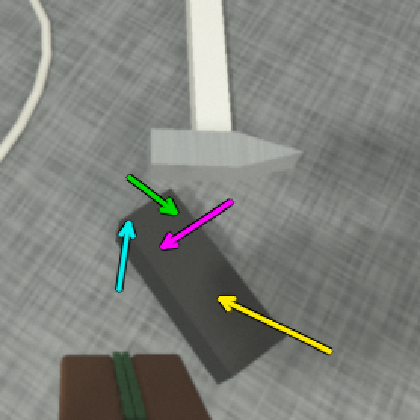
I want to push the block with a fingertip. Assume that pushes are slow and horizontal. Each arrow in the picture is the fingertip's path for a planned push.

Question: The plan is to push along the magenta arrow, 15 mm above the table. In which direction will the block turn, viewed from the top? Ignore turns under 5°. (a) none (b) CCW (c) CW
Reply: b
